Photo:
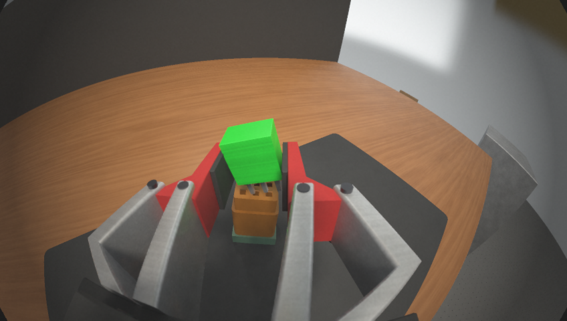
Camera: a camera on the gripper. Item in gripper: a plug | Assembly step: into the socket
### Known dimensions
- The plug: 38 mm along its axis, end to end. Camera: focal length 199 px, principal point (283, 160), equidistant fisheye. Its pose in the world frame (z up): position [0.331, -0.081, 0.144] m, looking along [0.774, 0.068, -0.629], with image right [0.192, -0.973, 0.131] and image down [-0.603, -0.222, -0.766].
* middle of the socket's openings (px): (256, 188)
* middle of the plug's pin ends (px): (266, 186)
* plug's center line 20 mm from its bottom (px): (257, 160)
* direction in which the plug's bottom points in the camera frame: [0.20, 0.77, 0.61]
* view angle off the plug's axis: 47 degrees
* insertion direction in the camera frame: [-0.13, 0.77, 0.63]
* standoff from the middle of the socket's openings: 5.5 mm
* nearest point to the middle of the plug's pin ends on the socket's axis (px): (256, 182)
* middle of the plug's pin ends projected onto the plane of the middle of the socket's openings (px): (266, 192)
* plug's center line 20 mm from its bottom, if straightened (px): (269, 160)
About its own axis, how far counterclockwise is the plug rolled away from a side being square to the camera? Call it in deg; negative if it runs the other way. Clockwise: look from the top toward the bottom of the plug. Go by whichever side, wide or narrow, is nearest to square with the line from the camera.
-19
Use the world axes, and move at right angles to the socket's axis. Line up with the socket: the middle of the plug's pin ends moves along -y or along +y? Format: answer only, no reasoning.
+y
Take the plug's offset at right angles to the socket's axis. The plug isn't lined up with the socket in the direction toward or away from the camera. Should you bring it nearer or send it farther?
Farther
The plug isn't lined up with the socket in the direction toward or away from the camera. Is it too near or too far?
Too near
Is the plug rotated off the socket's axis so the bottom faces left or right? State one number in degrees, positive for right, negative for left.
19
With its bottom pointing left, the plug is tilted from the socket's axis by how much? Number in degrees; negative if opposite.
-19
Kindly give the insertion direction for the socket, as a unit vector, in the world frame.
[0.00, 0.00, -1.00]
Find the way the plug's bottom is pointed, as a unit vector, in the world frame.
[0.05, -0.32, -0.94]
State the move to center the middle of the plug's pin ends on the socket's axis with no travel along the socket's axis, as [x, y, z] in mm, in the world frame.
[1.3, 6.5, 0.0]
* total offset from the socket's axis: 6.6 mm
